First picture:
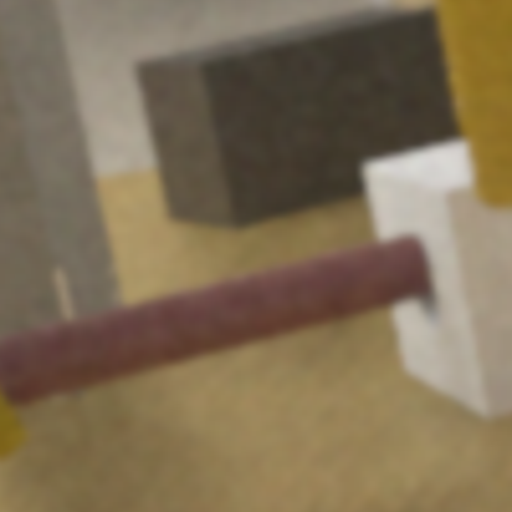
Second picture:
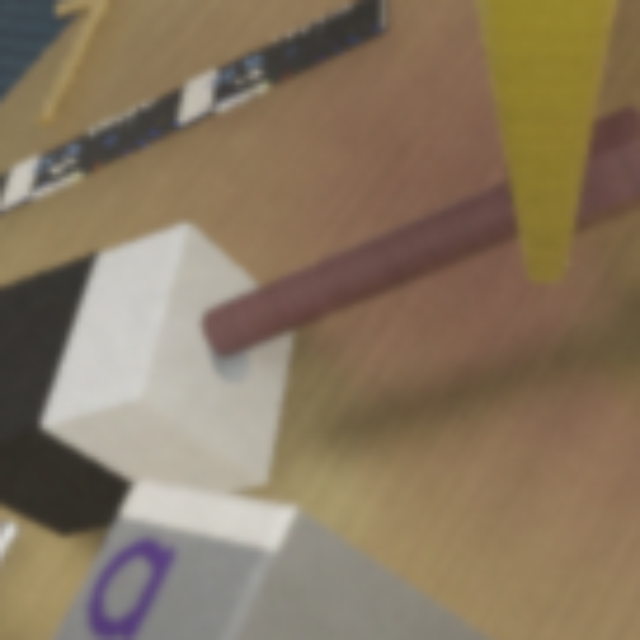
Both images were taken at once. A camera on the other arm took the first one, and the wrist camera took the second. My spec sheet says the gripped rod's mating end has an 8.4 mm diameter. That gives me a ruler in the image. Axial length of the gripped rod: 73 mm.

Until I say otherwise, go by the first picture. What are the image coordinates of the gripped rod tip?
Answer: (418, 264)
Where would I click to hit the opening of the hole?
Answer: (424, 289)
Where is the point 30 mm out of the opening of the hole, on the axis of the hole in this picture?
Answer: (189, 351)
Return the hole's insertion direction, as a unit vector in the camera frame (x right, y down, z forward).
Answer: [0.92, -0.23, 0.32]
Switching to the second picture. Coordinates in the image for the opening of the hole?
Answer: (229, 353)
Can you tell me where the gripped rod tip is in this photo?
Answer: (219, 332)
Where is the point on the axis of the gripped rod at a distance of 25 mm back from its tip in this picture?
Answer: (355, 275)
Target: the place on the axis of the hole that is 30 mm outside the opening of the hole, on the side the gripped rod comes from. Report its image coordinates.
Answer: (393, 303)
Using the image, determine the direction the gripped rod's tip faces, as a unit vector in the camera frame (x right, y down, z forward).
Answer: [-0.89, 0.35, 0.29]
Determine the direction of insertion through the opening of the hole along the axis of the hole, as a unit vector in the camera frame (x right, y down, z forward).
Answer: [-0.90, 0.26, 0.34]
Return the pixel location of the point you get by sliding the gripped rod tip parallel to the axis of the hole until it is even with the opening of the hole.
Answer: (216, 333)
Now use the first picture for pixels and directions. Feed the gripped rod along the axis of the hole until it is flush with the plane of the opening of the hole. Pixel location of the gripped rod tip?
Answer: (422, 263)
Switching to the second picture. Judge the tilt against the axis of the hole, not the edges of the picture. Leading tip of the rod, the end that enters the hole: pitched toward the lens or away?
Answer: Toward the lens
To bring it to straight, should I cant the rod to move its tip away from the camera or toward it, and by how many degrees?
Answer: Tip away from the camera, 3°
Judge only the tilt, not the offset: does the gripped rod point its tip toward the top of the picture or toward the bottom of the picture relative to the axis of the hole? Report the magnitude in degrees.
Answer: Down, 5 deg
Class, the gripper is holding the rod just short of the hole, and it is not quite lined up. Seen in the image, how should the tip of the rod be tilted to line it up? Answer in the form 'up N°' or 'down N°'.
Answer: up 5°
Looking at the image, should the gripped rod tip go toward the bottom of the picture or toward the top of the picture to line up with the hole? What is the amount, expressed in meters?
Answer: Down, 0.0036 m
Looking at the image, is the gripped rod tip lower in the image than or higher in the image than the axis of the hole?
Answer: Higher
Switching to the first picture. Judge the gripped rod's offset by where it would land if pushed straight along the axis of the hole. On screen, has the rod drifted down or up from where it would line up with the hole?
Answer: Up
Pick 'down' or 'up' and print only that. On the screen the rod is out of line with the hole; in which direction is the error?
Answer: up
